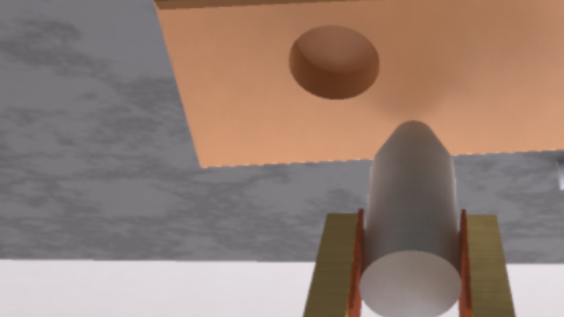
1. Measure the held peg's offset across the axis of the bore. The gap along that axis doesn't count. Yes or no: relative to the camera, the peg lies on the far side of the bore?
Yes
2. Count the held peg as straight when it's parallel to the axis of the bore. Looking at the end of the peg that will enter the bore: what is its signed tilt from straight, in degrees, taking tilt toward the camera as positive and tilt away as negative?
-2°
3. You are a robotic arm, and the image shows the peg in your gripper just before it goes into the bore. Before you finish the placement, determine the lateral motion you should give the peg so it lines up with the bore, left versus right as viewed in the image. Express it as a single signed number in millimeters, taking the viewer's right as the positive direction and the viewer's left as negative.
-21 mm
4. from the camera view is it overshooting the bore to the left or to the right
to the right
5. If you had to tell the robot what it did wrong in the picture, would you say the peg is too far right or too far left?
I'd say it's too far right.
